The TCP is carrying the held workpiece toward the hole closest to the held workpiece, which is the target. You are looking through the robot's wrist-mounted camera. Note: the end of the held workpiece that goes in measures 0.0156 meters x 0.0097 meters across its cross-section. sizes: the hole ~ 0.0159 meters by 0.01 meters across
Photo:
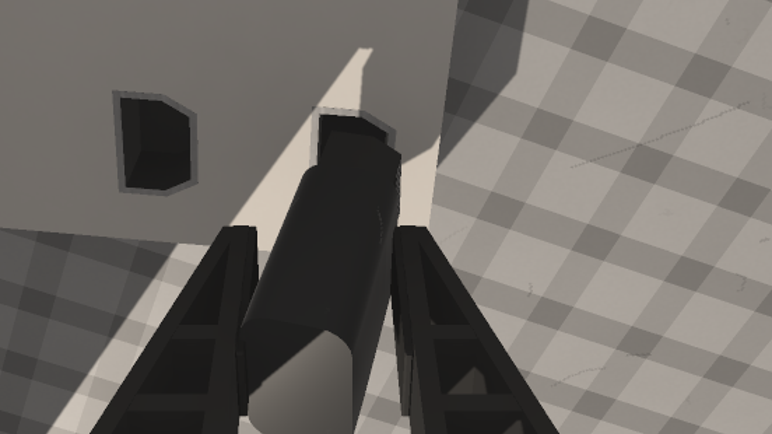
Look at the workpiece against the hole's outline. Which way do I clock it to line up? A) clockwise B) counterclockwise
A
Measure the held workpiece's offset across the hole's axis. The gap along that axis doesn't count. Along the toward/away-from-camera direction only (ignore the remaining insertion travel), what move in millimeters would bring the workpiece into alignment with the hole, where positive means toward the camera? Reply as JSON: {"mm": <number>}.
{"mm": -1.4}
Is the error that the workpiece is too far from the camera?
No
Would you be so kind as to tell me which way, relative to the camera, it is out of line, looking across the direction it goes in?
Toward the camera
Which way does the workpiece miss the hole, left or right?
right
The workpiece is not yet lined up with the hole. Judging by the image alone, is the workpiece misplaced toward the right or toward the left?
Toward the right
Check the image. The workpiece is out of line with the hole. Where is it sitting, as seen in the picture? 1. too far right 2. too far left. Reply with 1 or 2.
1
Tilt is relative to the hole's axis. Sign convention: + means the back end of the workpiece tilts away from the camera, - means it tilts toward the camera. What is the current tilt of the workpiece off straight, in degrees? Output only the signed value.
+6
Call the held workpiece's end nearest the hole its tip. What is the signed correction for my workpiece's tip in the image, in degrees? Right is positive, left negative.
-10°
